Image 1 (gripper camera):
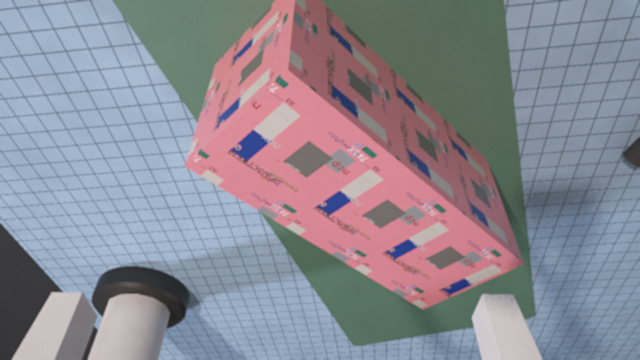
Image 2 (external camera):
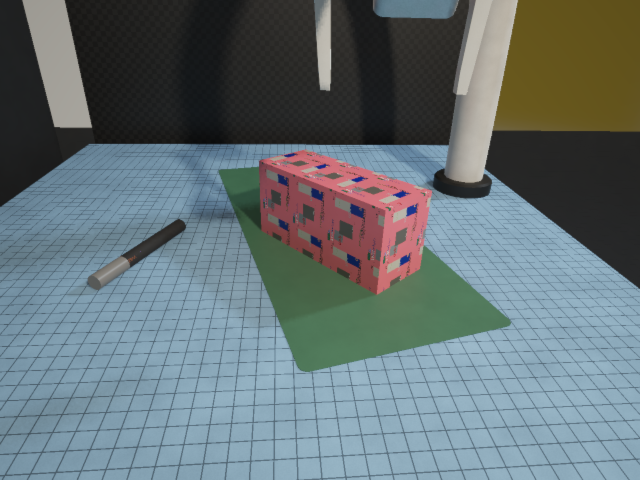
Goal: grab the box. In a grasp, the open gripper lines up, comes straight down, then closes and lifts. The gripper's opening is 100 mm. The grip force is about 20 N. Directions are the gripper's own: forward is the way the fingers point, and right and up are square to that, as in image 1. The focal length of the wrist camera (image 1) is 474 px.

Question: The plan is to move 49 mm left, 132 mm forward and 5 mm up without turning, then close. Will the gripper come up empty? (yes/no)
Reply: yes

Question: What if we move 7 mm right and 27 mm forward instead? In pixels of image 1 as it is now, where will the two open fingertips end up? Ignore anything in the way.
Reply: [144, 224] and [478, 225]

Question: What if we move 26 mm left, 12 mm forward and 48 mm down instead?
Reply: [74, 344] and [360, 345]

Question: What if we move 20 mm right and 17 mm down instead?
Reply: [181, 335] and [534, 337]
